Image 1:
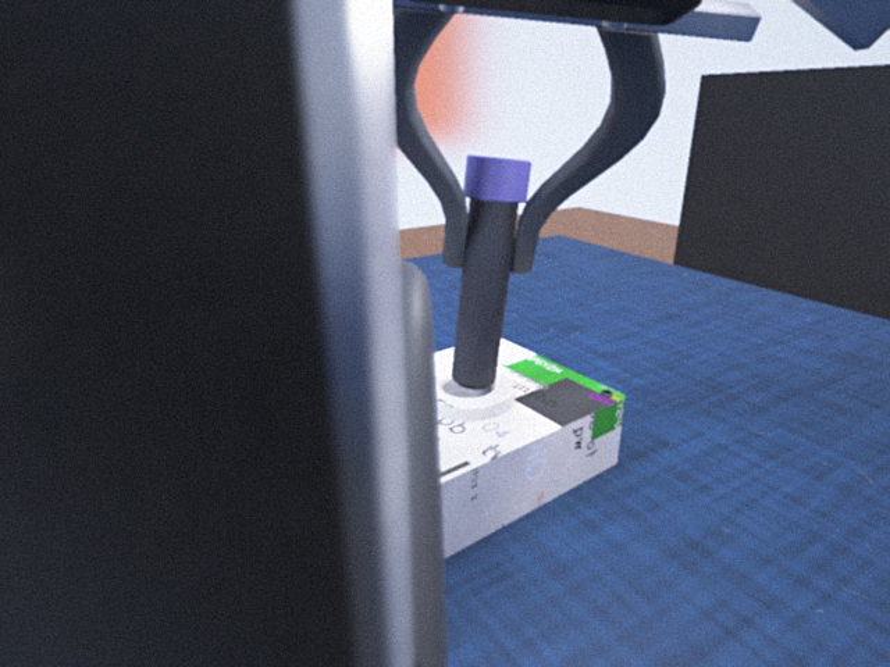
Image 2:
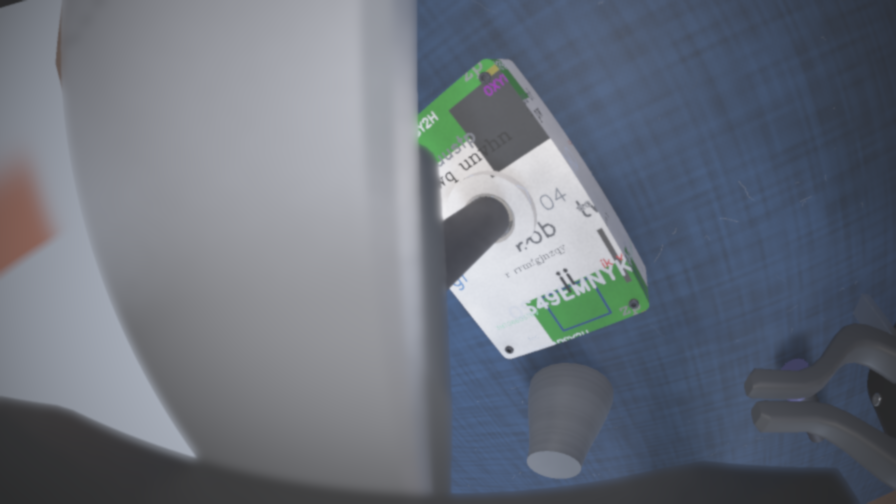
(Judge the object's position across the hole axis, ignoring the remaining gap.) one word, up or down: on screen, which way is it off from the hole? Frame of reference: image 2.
up

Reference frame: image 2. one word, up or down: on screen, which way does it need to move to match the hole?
down

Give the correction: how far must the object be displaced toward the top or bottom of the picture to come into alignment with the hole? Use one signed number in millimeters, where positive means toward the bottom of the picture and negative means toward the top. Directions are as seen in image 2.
+2 mm

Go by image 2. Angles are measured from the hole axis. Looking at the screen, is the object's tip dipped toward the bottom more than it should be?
Yes

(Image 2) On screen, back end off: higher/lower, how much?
Higher, 5.5°

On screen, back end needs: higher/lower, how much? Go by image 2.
Lower, 5.5°

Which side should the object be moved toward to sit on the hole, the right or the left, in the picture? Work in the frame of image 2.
left

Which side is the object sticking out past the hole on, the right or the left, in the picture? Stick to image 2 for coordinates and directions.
right

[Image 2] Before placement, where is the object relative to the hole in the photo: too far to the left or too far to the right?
It's too far to the right.

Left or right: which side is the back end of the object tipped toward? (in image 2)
Left

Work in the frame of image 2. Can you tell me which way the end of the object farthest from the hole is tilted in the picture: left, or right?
Left
